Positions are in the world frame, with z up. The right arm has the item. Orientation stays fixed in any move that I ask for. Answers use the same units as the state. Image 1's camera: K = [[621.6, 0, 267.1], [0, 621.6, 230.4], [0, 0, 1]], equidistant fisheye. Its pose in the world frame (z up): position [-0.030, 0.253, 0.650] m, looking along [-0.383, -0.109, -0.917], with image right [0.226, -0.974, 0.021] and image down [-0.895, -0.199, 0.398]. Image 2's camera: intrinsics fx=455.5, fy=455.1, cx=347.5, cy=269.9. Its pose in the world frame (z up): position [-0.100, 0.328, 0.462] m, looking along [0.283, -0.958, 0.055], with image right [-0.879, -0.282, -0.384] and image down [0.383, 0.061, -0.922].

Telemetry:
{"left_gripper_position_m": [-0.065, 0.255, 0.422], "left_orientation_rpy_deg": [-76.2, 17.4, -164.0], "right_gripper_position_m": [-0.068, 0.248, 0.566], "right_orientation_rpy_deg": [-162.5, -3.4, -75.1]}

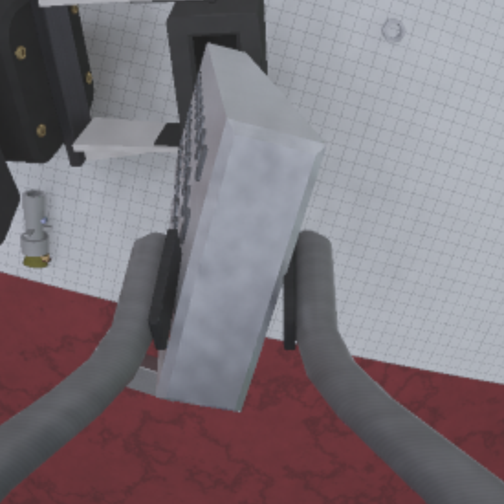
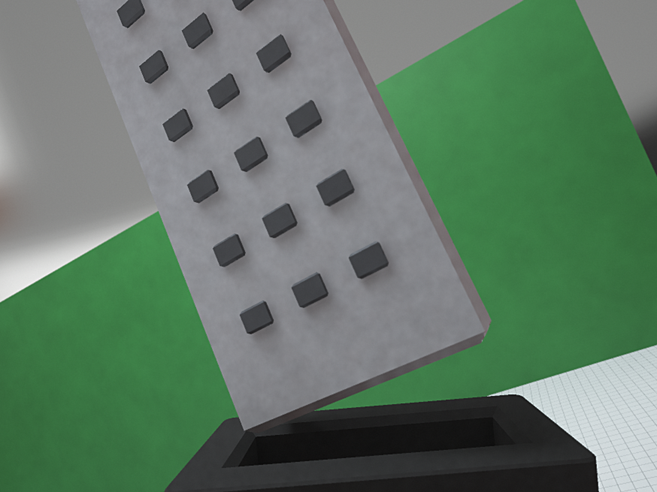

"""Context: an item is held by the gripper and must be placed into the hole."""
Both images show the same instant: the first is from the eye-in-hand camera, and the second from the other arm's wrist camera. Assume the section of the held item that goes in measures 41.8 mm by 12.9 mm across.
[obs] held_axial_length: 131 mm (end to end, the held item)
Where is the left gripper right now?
[-0.065, 0.255, 0.422]
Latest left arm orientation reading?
[-76.2, 17.4, -164.0]
